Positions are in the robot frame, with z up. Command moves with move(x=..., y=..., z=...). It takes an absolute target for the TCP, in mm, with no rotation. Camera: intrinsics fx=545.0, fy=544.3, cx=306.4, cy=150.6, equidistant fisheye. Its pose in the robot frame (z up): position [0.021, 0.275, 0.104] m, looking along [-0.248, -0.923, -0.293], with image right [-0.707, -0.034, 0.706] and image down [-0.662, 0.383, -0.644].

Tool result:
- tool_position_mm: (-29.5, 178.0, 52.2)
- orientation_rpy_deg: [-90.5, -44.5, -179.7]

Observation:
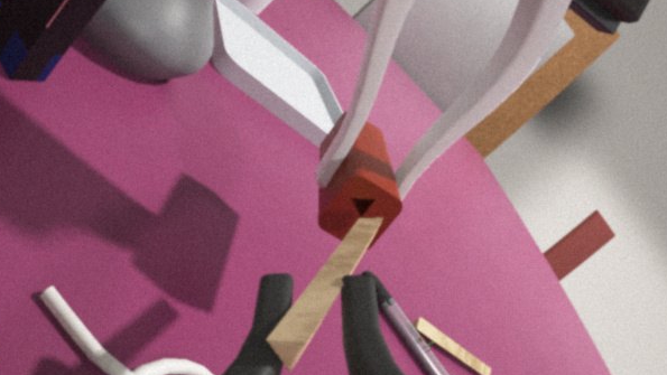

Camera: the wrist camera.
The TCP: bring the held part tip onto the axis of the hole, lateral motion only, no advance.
move(x=-25.3, y=178.0, z=52.6)
